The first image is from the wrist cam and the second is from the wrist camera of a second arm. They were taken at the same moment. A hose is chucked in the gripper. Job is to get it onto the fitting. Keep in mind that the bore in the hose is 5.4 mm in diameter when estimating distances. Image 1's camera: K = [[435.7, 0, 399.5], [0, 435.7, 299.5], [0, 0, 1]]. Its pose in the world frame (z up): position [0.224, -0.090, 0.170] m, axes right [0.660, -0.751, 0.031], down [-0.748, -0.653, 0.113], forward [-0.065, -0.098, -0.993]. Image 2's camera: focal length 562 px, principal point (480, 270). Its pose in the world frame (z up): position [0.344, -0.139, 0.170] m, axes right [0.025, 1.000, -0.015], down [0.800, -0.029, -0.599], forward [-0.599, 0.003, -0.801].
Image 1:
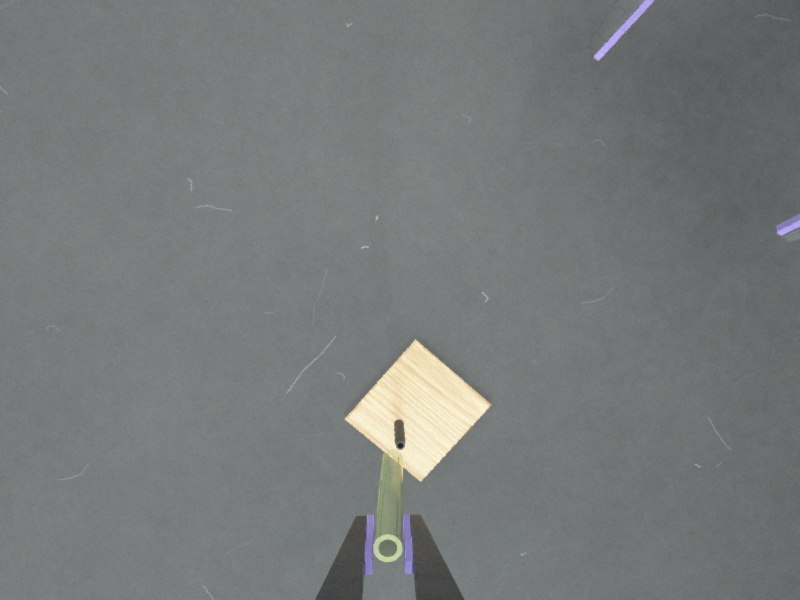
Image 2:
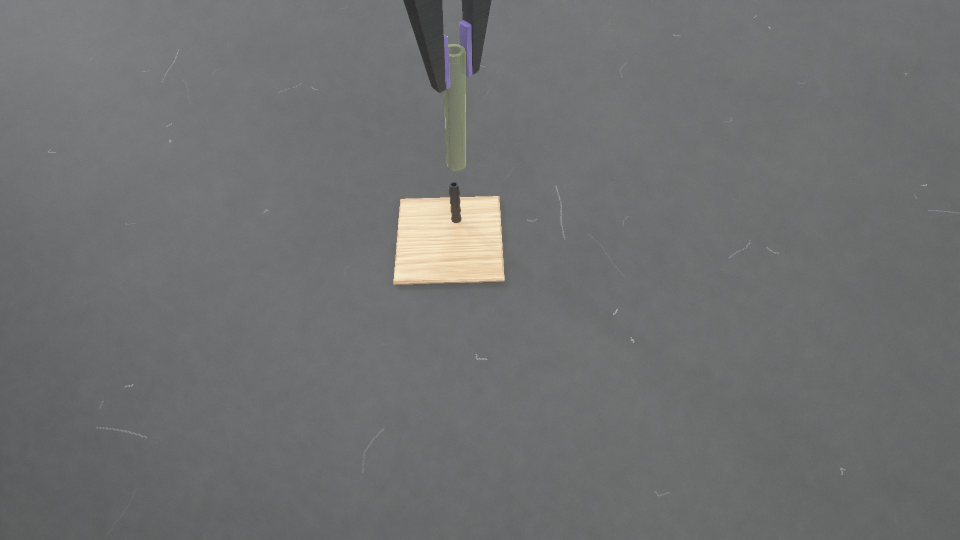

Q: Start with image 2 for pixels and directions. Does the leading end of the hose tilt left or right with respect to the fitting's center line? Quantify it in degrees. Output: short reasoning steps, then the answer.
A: Leading end at (456, 165)
50 mm back along its center line: (453, 59)
If it were straight, that would be at (449, 61)
The difference has a component of 4.2 px right
At about 2.77 px/mm, that's 4.2 / 2.77 = 1.5 mm
Its rear end leans asin(1.5 / 50) = 2° that way, so its leading end points left
Answer: left, 2 degrees
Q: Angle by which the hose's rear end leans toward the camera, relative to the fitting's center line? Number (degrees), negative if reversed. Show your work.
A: If it were straight, the hose would be seen about 47° from end-on
It's seen about 49° from end-on
Its rear end leans 49 - 47 = 2° away from the camera, so its leading end points toward the camera
Answer: -2
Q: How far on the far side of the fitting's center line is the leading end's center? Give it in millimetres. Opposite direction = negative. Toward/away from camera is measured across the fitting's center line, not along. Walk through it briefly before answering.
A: Image 2: leading end at (456, 165), fitting at (453, 184)
Image 1: leading end at (392, 458), fitting at (400, 445)
Let g be the gap along the axis, d the offset away from image 2's camera, and s the offset to the right in image 2
s ≈ 1.7 mm
In image 2 it looks 8.3 mm out along the axis: 0.71 g + 0.7 d = 8.3
In image 1 it looks -3.6 mm across the axis (right is positive): -0.67 d - 0.74 s = -3.6
Solving: g = 8.2 mm, d = 3.5 mm
Answer: +3.5
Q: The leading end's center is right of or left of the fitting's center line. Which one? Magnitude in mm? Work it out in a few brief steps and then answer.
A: Leading end at (456, 165), fitting at (453, 184)
Gap along the axis ≈ 8.2 mm
Pushed straight on, it lands at (457, 178)
Its miss has a component of 3.9 px right
Scale that way ≈ 2.27 px/mm
Offset = 3.9 / 2.27 = 1.7 mm
Answer: right, 1.7 mm
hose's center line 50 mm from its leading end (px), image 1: (388, 540)
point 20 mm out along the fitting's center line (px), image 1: (402, 469)
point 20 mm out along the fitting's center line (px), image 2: (451, 149)
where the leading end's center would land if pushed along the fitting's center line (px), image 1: (392, 449)
